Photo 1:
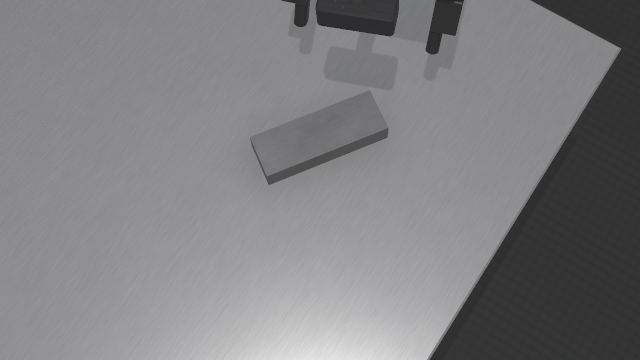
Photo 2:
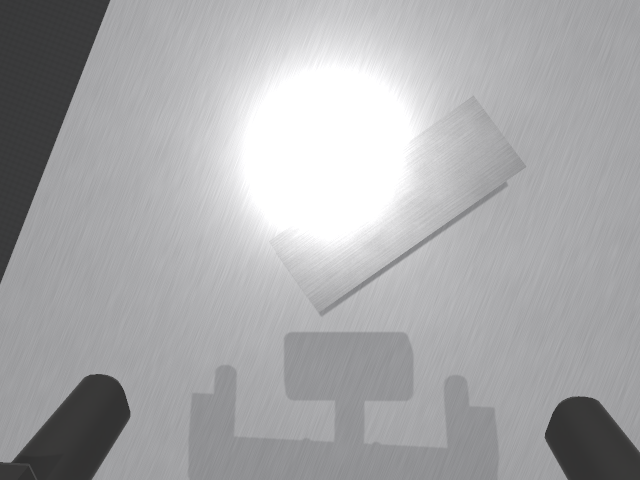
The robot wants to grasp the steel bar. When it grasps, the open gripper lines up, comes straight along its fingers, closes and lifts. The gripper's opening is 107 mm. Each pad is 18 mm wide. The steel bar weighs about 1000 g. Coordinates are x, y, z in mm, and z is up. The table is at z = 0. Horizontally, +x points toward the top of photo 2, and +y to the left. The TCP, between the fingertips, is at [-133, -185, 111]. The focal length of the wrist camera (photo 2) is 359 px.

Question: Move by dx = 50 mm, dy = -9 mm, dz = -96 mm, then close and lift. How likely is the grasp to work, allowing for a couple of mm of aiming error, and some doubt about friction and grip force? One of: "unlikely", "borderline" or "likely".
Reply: unlikely

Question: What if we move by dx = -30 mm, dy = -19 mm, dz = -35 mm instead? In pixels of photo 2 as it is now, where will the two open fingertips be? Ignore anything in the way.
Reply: [238, 441] and [545, 457]

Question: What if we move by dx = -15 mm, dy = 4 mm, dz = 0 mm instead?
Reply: [115, 455] and [530, 479]

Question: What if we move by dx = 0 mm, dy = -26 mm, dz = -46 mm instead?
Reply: [261, 348] and [545, 360]
